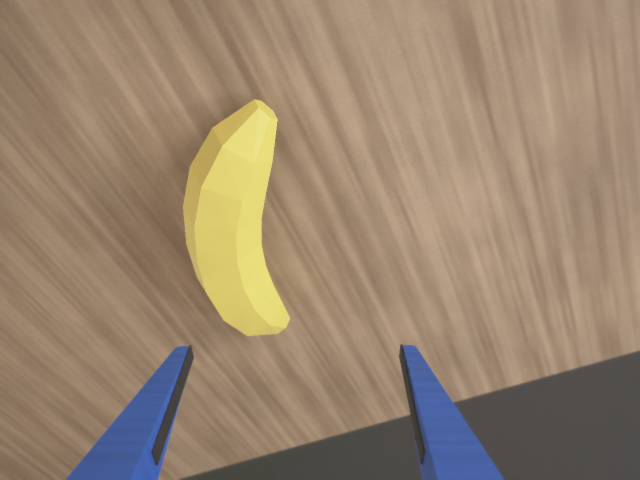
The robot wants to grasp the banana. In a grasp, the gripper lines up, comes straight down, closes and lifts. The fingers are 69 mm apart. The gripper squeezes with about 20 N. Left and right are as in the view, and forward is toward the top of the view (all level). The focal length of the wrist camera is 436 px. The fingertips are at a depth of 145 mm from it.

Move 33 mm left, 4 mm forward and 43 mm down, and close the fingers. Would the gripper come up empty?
Yes.
